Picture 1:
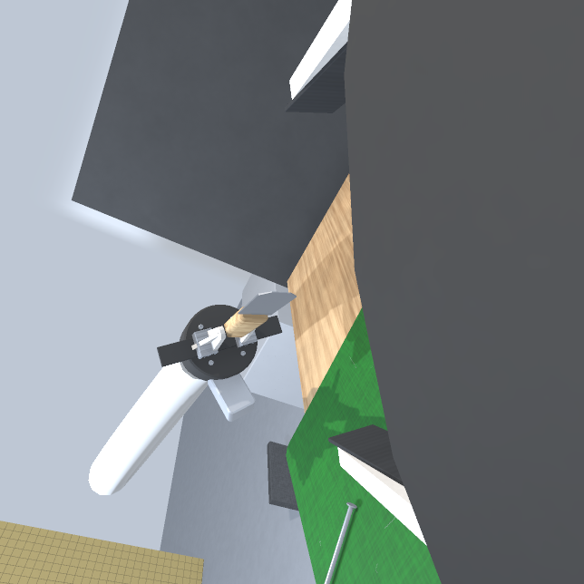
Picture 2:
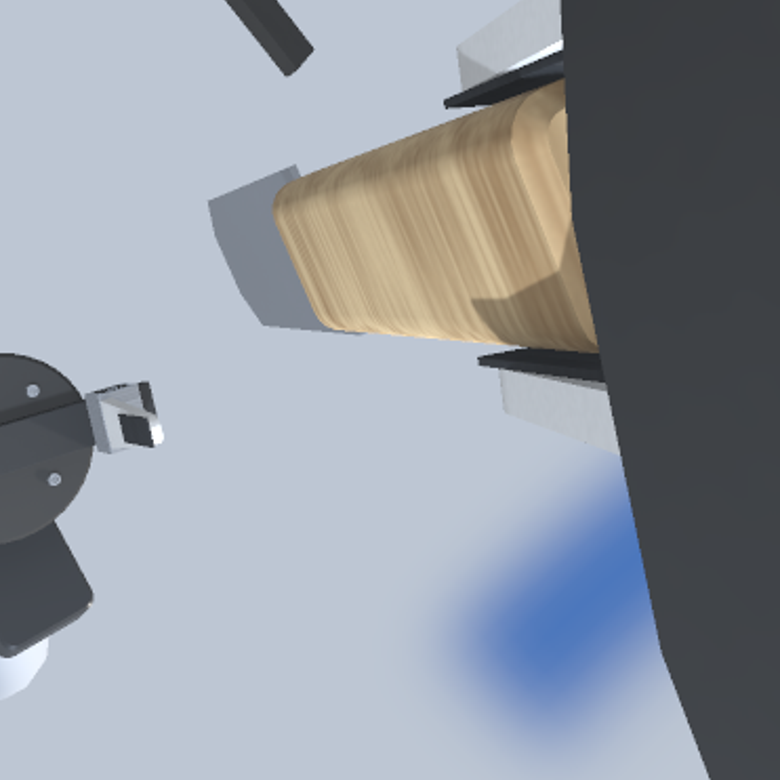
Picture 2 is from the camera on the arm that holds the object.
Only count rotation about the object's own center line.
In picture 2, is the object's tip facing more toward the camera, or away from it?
away

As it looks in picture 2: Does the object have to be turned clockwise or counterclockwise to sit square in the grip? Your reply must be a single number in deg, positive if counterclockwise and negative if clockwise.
-16

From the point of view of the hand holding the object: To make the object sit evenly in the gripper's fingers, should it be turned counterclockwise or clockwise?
clockwise
